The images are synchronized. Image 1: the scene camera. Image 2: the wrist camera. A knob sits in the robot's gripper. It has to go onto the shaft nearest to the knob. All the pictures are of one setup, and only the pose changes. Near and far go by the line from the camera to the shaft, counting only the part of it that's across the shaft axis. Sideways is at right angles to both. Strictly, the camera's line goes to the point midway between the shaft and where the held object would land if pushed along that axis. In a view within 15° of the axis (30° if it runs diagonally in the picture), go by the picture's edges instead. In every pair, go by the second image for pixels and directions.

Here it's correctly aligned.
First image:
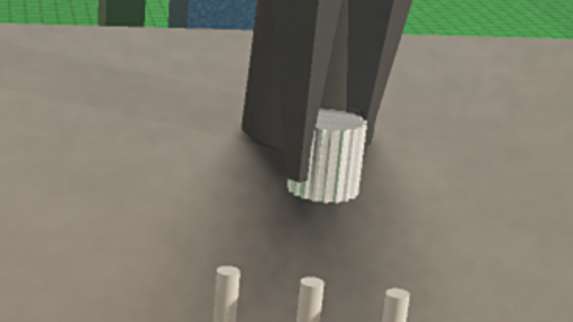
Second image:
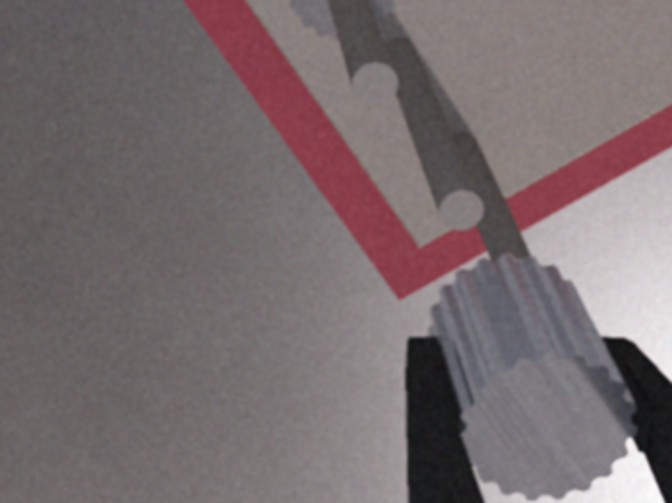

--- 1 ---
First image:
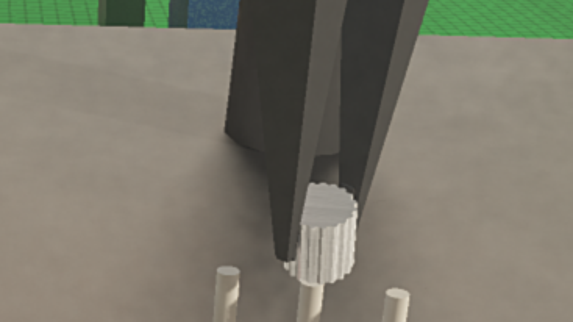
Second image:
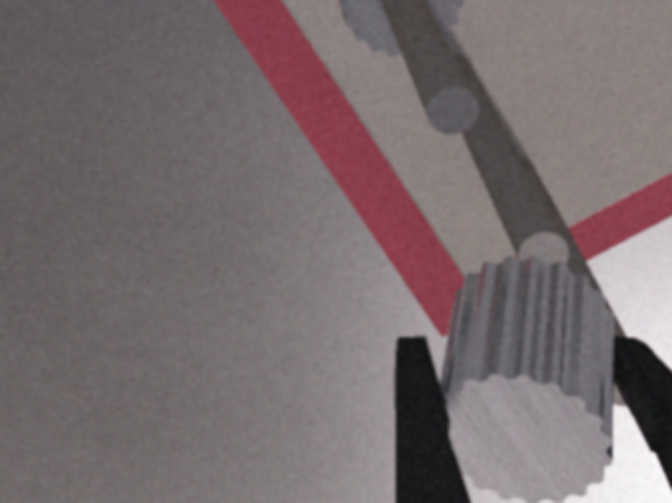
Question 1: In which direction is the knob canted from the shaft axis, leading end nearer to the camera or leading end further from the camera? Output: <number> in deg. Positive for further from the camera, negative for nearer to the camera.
-1
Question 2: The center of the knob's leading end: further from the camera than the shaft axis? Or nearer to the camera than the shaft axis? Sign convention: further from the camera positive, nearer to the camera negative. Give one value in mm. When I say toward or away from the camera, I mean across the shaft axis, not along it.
1.8
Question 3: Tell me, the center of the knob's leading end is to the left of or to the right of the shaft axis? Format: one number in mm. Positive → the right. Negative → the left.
-4.4
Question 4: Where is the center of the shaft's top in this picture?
(543, 254)

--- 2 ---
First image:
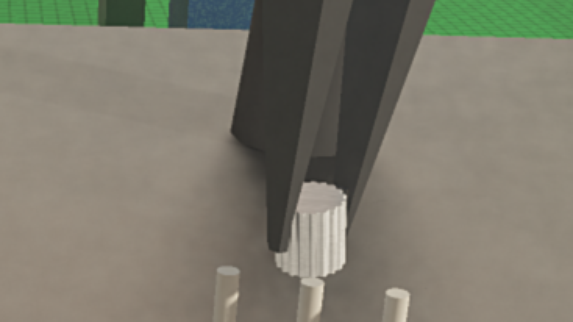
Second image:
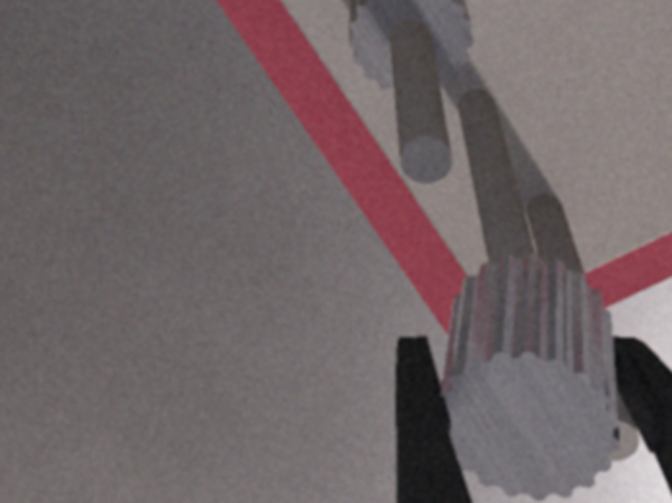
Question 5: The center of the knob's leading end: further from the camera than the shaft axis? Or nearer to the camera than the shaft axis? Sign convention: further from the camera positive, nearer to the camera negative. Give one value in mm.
-1.5
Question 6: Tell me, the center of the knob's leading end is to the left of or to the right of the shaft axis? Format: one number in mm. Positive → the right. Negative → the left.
0.4
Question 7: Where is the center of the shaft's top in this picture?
(523, 305)
